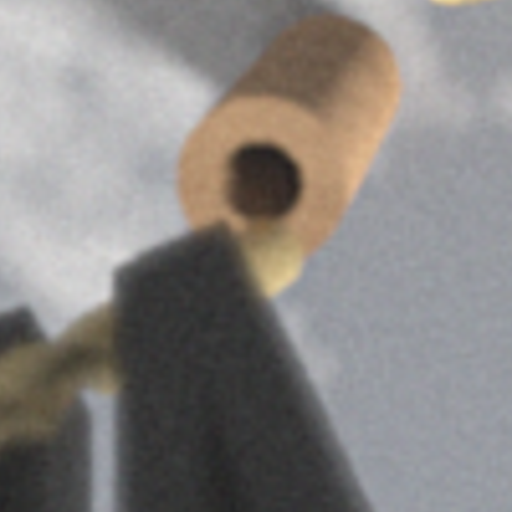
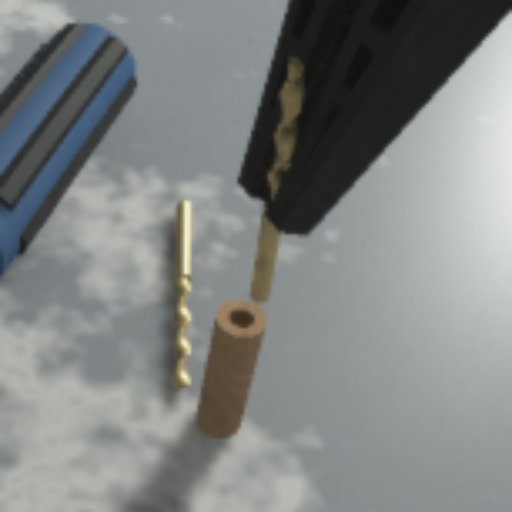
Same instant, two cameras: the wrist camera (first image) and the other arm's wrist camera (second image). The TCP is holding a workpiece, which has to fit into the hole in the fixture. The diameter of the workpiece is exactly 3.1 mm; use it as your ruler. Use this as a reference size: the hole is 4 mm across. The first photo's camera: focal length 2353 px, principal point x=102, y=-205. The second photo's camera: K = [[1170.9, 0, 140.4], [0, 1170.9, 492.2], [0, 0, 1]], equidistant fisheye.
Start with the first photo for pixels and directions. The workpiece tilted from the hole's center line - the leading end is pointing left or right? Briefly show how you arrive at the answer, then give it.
Leading end at x=270, y=253
30 mm back along its center line: x=18, y=404
If it were straight, that would be at x=131, y=482
The difference has a component of 115.9 px left
At about 30.08 px/mm, that's 115.9 / 30.08 = 3.9 mm
Its tail end leans asin(3.9 / 30) = 7° that way, so its leading end points right
So: Right
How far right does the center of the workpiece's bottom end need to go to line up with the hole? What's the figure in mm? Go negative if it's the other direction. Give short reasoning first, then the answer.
Leading end at x=270, y=253, hole at x=261, y=182
Gap along the axis ≈ 4.1 mm
Pushed straight in, it lands at x=283, y=231
Its miss has a component of 22.2 px right
Scale that way ≈ 21.42 px/mm
Offset = 22.2 / 21.42 = 1.0 mm
So: -1.0
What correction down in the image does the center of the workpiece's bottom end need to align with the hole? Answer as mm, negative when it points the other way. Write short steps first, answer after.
Leading end at x=270, y=253, hole at x=261, y=182
Gap along the axis ≈ 4.1 mm
Pushed straight in, it lands at x=283, y=231
Its miss has a component of 48.4 px down in the image
Scale that way ≈ 21.31 px/mm
Offset = 48.4 / 21.31 = 2.3 mm
So: -2.3
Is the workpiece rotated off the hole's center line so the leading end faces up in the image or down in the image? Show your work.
Leading end at x=270, y=253
30 mm back along its center line: x=18, y=404
If it were straight, that would be at x=131, y=482
The difference has a component of 66.3 px up in the image
At about 30.27 px/mm, that's 66.3 / 30.27 = 2.2 mm
Its tail end leans asin(2.2 / 30) = 4° that way, so its leading end points down in the image
So: Down
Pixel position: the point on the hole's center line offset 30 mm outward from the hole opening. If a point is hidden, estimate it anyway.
x=126, y=373
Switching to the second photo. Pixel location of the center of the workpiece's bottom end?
x=259, y=296
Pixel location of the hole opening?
x=241, y=318
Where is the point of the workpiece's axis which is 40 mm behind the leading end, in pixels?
x=289, y=111
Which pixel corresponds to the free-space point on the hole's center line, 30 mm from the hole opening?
x=274, y=171
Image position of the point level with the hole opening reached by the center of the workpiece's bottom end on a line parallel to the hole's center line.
x=255, y=314
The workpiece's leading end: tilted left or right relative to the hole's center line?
Right
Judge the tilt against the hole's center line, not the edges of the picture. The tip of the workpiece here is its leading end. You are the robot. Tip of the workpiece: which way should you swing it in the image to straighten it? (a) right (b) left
b
